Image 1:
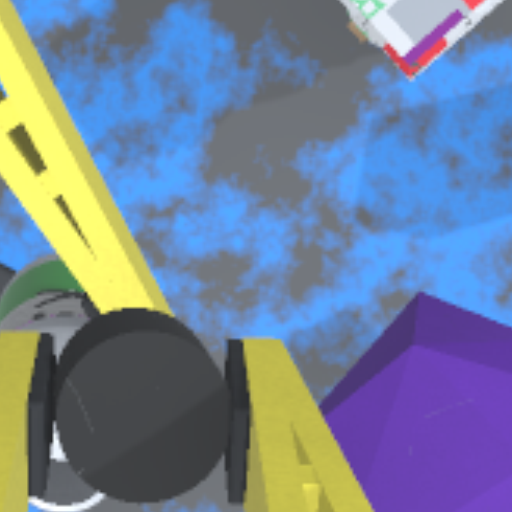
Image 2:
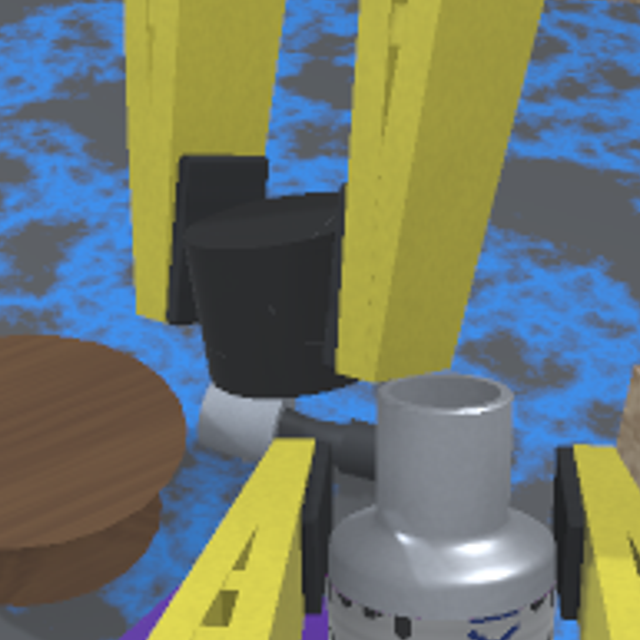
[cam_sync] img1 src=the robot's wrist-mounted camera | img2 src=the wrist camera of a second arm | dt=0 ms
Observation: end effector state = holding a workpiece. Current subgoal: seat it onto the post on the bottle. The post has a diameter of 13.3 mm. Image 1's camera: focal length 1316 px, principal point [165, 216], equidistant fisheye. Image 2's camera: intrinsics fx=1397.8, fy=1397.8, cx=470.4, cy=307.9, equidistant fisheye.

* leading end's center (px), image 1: [133, 386]
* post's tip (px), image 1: [63, 464]
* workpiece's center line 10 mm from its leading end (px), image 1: [141, 408]
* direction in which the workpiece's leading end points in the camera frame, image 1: [-0.11, -0.10, 0.99]
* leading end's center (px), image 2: [304, 362]
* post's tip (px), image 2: [445, 391]
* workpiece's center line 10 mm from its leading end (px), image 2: [286, 261]
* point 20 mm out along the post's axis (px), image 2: [449, 187]
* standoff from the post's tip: 3.9 mm
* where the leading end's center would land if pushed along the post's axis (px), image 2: [304, 401]
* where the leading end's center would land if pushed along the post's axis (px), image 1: [132, 373]
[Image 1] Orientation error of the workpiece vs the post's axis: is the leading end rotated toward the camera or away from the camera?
away
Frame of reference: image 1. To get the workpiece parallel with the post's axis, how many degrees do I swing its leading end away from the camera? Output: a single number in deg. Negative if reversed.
-10
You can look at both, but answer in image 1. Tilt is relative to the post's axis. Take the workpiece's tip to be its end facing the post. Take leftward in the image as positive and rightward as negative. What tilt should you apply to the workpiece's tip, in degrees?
-3°
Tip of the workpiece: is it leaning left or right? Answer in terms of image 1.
Left.
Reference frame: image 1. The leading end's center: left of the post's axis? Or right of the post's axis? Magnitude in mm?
7.9 mm right
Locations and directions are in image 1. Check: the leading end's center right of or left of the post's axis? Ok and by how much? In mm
7.9 mm right
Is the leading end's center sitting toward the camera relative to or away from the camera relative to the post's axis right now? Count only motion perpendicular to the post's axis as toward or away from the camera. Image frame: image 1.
toward
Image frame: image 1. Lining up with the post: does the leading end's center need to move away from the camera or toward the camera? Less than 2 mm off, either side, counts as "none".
away
